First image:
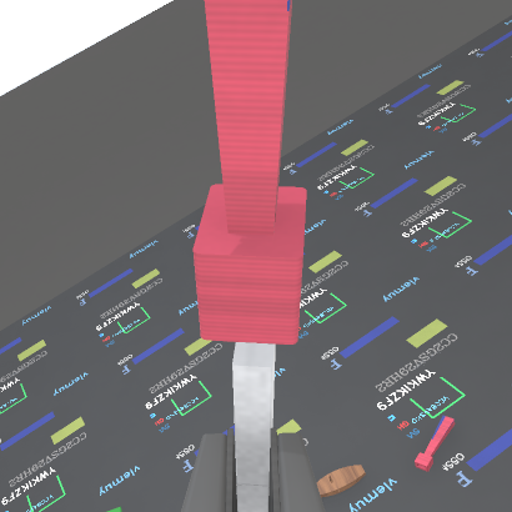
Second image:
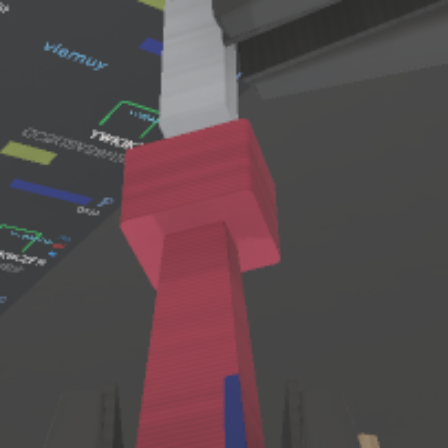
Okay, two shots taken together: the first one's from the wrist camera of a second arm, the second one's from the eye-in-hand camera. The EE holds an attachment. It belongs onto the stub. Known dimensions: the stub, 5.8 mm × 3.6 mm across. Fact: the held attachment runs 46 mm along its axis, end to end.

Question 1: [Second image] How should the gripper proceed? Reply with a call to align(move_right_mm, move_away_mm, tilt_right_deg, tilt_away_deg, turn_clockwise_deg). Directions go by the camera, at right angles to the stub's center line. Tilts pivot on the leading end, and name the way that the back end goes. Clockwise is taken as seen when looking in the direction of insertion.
align(-0.2, 0.0, 0, 0, 0)
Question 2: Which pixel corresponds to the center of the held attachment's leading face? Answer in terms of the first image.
(253, 305)
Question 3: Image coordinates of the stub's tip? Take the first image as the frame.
(254, 344)
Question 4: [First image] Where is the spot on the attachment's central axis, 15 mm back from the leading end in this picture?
(252, 134)
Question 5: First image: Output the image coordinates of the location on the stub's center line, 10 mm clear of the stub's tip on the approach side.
(255, 252)
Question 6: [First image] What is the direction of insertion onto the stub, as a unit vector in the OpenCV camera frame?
[0.01, 0.71, 0.71]
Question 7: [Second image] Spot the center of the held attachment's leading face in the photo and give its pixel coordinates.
(201, 167)
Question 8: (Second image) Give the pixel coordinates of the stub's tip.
(199, 130)
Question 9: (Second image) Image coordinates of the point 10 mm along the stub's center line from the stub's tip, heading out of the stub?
(198, 213)
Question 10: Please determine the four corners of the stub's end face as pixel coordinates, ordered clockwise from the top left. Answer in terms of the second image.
(158, 123), (225, 105), (239, 138), (173, 155)
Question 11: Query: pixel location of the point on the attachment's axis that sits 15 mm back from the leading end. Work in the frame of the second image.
(201, 307)
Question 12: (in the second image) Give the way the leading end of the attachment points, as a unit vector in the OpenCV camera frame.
[-0.01, -0.71, 0.70]
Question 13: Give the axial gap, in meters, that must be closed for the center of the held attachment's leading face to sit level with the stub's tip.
0.0047 m
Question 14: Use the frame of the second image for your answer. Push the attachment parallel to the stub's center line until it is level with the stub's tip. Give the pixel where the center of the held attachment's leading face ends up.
(201, 131)
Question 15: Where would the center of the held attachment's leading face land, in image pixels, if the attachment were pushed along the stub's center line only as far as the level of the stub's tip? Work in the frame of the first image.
(253, 345)
